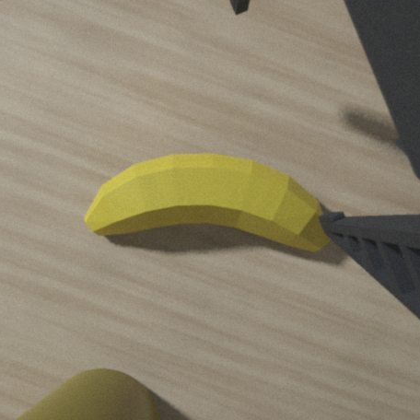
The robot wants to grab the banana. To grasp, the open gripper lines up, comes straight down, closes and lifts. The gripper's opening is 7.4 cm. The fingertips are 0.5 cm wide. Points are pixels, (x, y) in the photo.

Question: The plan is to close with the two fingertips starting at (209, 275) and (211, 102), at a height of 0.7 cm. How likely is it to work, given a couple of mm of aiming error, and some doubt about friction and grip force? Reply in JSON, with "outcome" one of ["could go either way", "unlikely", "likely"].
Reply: {"outcome": "likely"}
